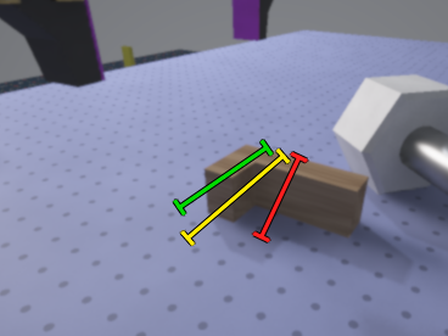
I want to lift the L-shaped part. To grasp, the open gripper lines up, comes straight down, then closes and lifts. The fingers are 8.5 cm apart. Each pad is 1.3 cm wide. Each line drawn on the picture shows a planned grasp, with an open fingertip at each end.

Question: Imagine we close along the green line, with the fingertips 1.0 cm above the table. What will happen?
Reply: A finger catches its edge, and pushes it aside.
